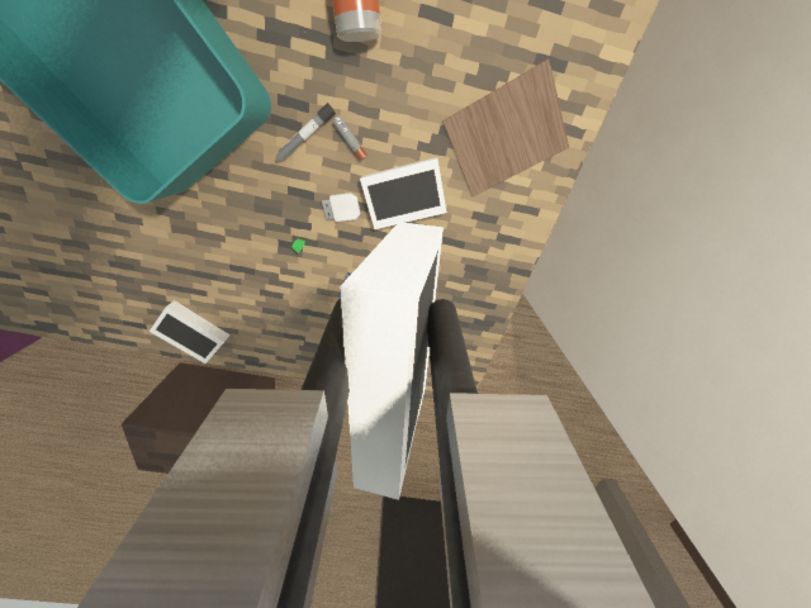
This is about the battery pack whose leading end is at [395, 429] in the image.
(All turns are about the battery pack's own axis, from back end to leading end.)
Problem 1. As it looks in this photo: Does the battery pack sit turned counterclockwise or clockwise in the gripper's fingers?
Clockwise
